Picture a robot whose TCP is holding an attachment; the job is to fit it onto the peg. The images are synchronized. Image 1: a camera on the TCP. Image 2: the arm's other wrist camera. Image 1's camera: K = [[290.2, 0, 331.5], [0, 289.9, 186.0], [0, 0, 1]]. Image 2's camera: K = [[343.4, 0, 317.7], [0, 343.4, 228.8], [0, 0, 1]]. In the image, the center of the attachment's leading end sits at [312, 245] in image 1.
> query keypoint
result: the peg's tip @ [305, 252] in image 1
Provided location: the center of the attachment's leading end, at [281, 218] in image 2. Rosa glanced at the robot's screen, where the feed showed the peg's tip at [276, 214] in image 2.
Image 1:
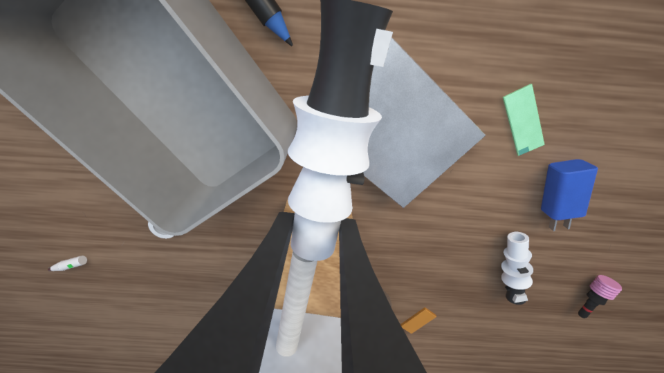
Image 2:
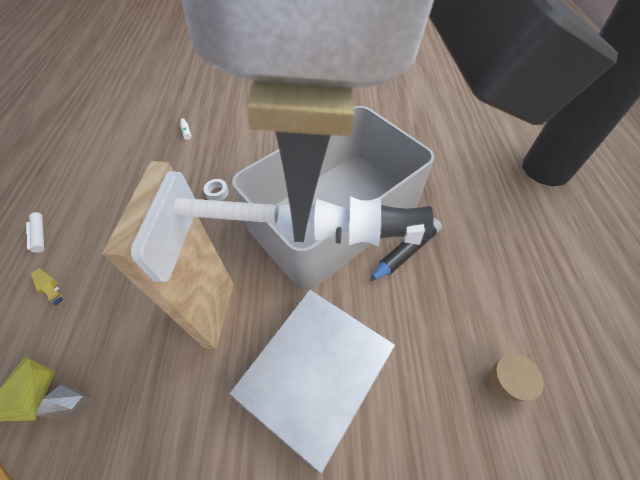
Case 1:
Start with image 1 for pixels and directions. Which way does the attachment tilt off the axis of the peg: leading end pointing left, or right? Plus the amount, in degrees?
1.5° right
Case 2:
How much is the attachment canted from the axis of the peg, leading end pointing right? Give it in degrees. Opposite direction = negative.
1.5
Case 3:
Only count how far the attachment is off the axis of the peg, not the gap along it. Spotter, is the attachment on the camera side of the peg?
No
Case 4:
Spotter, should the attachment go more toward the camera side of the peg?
Yes
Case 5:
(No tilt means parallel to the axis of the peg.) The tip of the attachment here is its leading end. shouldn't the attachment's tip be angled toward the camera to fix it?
yes
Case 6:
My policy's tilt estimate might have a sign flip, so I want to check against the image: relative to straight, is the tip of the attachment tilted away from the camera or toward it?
The tip is tilted away from the camera.
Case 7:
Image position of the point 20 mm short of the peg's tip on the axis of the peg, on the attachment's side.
[314, 209]
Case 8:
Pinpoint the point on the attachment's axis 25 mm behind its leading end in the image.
[322, 190]
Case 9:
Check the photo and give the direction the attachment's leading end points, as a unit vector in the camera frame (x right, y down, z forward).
[-0.17, 0.86, 0.48]
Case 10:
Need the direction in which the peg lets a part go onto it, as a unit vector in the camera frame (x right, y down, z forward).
[-0.20, 0.87, 0.44]
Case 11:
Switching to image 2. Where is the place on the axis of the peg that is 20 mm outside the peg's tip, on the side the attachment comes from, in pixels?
[312, 216]
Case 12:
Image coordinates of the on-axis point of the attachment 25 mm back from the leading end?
[325, 220]
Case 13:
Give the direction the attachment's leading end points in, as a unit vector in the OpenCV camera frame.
[-0.99, -0.03, 0.10]
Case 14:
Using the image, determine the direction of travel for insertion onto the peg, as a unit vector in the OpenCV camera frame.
[-0.99, -0.08, 0.08]
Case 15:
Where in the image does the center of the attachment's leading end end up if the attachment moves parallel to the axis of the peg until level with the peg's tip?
[276, 218]
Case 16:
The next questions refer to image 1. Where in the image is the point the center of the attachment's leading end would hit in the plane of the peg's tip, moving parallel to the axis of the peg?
[311, 251]
